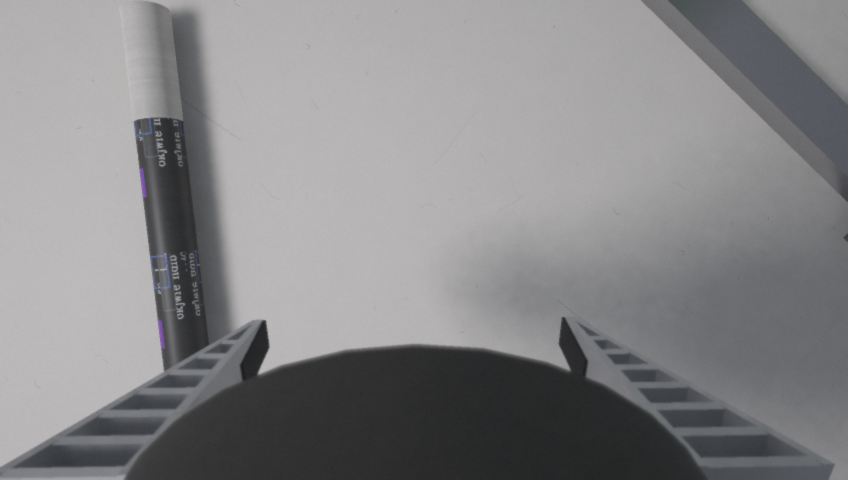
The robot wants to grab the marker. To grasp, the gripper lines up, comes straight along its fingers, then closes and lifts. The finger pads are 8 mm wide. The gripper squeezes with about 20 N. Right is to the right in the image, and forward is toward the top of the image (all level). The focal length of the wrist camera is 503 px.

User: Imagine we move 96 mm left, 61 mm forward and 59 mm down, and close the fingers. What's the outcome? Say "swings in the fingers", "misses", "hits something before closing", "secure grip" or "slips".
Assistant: secure grip
